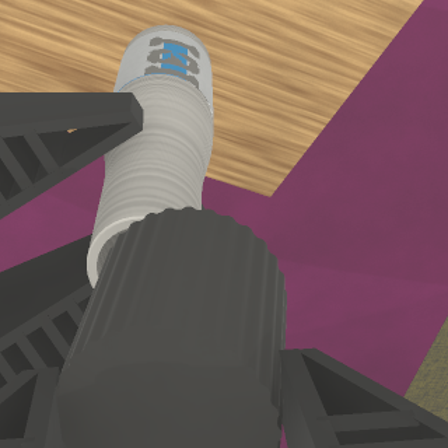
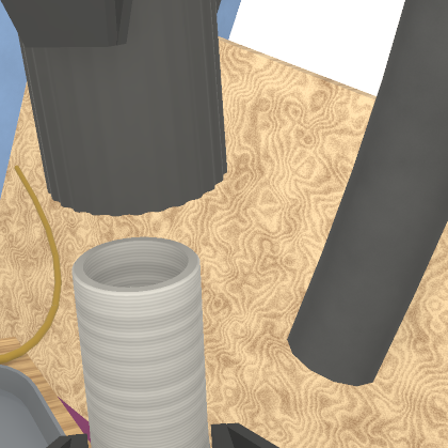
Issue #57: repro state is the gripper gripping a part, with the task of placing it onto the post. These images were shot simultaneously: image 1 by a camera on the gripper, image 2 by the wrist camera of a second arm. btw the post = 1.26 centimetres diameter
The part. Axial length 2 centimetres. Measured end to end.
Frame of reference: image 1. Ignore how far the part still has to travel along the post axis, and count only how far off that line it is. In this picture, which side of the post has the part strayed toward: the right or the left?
It has strayed toward the right.
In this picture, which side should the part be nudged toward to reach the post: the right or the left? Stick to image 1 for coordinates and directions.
It should be nudged toward the left.
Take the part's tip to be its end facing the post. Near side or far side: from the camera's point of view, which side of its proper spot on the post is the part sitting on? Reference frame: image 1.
Near side
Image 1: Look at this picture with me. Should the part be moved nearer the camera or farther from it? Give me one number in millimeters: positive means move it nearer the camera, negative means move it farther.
-2.5 mm
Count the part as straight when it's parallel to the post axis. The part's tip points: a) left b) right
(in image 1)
b
